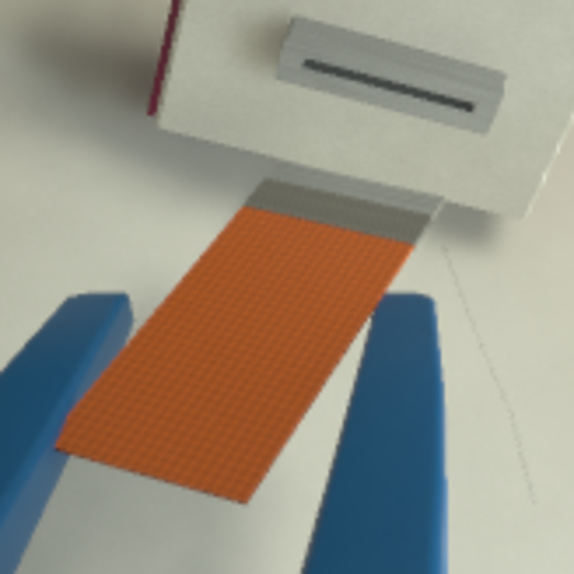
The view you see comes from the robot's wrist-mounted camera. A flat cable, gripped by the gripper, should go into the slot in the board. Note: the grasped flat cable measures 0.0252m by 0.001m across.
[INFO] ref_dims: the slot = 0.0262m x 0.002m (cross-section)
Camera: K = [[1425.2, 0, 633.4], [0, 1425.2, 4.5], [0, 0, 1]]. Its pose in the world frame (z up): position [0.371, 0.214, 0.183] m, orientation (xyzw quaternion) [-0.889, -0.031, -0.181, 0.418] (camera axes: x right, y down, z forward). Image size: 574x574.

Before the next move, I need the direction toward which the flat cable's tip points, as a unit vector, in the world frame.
[0.41, 0.91, 0.00]
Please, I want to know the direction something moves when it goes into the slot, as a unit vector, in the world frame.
[0.11, 0.99, 0.00]
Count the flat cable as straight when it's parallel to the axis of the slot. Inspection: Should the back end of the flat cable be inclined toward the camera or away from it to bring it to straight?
The back end should be inclined 2° away from the camera.
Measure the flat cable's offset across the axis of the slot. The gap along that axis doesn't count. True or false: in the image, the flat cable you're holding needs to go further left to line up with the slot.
False
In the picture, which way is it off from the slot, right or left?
left
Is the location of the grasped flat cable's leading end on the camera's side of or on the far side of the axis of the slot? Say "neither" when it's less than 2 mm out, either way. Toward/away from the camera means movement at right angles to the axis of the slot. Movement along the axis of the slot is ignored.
neither
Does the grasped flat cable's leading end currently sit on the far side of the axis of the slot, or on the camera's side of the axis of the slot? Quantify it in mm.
0.9 mm to the camera's side
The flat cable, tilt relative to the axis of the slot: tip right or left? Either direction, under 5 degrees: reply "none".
right
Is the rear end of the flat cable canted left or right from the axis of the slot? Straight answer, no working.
left
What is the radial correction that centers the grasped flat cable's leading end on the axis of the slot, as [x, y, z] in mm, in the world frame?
[1.3, -0.1, -0.8]
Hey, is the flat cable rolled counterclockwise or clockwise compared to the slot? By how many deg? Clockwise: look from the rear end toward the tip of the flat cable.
20 degrees counterclockwise
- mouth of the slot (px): (389, 87)
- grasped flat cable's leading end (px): (361, 181)
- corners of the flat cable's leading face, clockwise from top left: (279, 160), (444, 196), (444, 202), (280, 166)
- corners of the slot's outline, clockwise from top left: (305, 59), (474, 105), (471, 114), (302, 68)
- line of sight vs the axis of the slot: 43 degrees
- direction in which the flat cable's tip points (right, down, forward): [0.30, -0.51, 0.81]
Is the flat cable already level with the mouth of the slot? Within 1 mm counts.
no
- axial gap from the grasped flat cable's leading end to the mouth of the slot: 20.9 mm
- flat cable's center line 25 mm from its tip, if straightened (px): (330, 325)
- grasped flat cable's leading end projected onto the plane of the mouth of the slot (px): (382, 80)
